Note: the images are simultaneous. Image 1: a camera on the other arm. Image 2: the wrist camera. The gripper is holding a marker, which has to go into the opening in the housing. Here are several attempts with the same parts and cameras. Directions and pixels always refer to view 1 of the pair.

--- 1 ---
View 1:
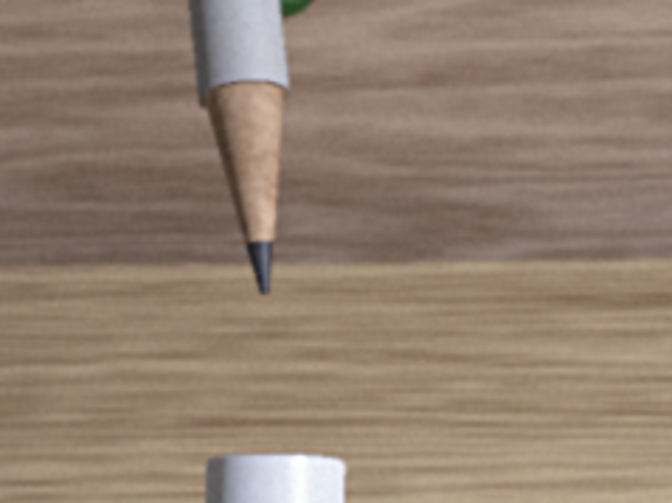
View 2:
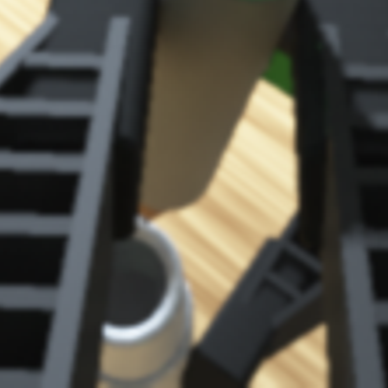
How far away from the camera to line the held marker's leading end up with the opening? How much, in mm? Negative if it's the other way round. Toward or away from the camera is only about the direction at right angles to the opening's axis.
4.1
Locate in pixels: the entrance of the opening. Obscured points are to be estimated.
(274, 460)
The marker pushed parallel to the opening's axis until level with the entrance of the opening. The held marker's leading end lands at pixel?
(261, 457)
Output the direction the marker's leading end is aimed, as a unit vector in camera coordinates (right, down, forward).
[0.11, 0.98, -0.15]

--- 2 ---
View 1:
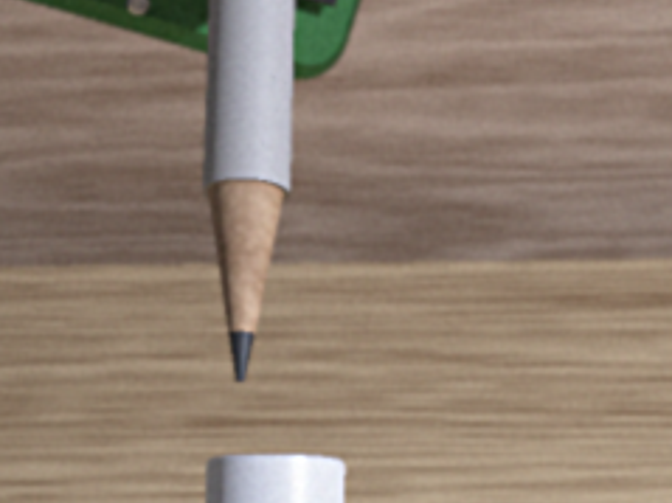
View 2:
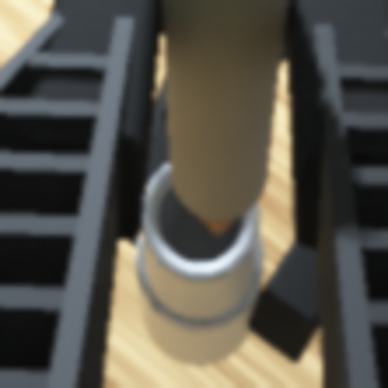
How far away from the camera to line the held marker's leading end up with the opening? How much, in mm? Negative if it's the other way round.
-3.4
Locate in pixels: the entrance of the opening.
(274, 460)
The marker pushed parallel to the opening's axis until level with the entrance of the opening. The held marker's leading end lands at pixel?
(237, 462)
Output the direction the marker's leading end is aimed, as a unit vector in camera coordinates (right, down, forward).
[-0.02, 0.98, -0.21]
